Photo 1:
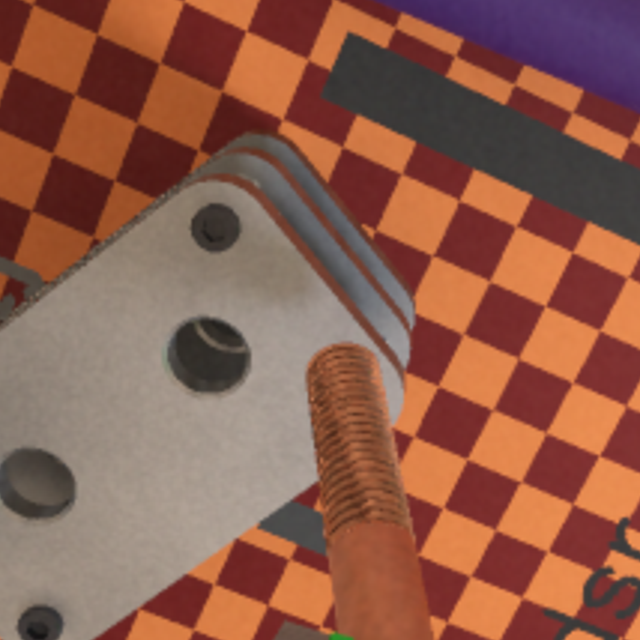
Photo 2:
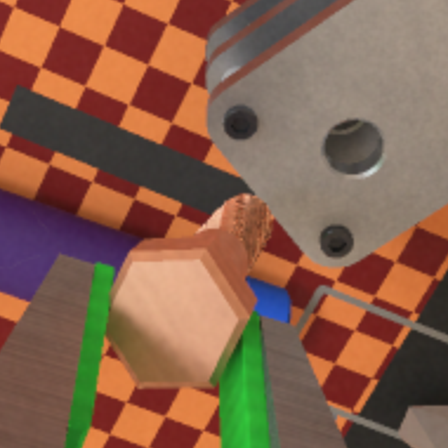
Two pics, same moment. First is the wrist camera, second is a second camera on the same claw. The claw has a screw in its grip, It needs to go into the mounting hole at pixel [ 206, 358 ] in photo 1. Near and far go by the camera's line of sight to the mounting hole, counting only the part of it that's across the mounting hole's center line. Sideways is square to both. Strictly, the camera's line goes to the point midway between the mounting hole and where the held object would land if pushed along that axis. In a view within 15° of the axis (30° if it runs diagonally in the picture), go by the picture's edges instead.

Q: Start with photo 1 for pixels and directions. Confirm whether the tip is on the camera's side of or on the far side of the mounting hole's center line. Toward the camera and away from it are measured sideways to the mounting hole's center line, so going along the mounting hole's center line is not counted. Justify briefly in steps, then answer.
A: Photo 1: tip at (342, 370), mounting hole at (206, 358)
Photo 2: tip at (245, 221), mounting hole at (354, 149)
Let g be the gap along the axis, d the offset away from photo 1's camera, and s the offset to the right in photo 1
s ≈ 14.1 mm
In photo 1 it looks -5.7 mm out along the axis: 0.39 g + 0.91 d - 0.11 s = -5.7
In photo 2 it looks 4.9 mm out along the axis: 0.45 g - 0.64 d - 0.62 s = 4.9
Solving: g = 14.8 mm, d = -10.9 mm
Answer: camera's side

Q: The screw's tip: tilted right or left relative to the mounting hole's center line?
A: left

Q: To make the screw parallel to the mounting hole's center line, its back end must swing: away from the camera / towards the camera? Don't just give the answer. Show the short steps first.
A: Tip at (342, 370)
30 mm back along its center line: (378, 590)
If it were straight, that would be at (307, 498)
The difference has a component of 71.7 px away from the camera
At about 10.79 px/mm, that's 71.7 / 10.79 = 6.6 mm
Its back end leans asin(6.6 / 30) = 13° that way, so its tip points towards the camera
Answer: towards
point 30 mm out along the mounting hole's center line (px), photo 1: (142, 467)
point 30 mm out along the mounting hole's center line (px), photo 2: (389, 253)
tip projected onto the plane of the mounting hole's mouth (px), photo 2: (241, 173)
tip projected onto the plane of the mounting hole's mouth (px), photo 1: (354, 325)
